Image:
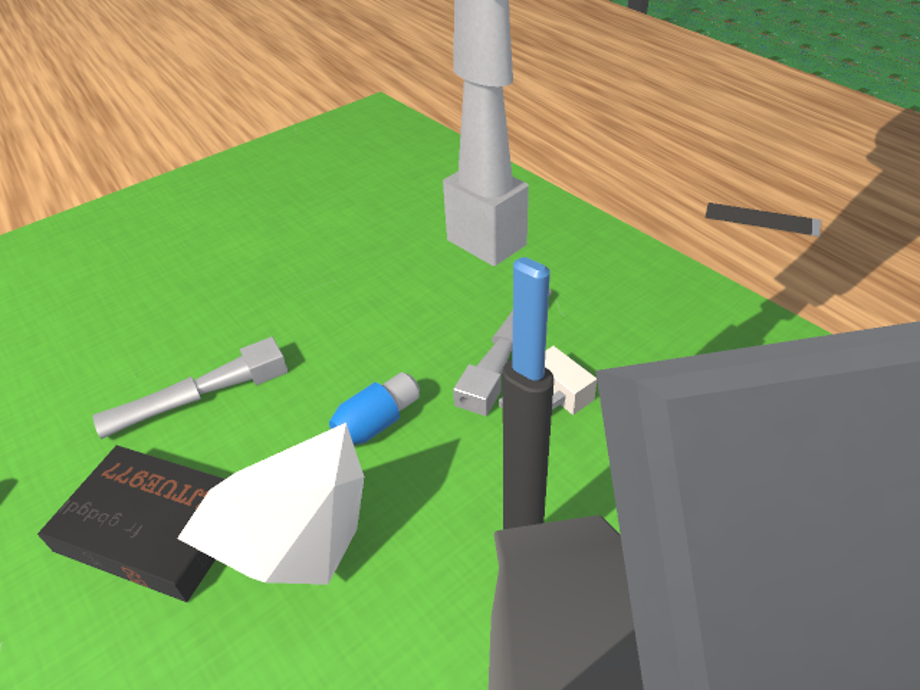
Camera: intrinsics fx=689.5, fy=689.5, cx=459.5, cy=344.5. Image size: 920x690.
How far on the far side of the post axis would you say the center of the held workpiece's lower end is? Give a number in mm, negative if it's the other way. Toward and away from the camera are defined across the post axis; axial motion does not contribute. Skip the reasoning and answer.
+7.4
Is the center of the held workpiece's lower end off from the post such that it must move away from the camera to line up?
no
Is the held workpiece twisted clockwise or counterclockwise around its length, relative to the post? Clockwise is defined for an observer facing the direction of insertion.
clockwise
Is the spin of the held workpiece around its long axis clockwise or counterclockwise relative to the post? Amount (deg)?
clockwise, 5°
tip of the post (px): (531, 263)
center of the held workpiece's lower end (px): (486, 242)
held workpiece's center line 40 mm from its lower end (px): (482, 60)
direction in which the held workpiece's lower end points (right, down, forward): [0.05, 0.71, 0.70]
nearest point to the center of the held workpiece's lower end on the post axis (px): (531, 262)
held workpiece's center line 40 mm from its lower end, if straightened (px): (482, 59)
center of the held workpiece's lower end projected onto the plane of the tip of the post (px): (486, 243)
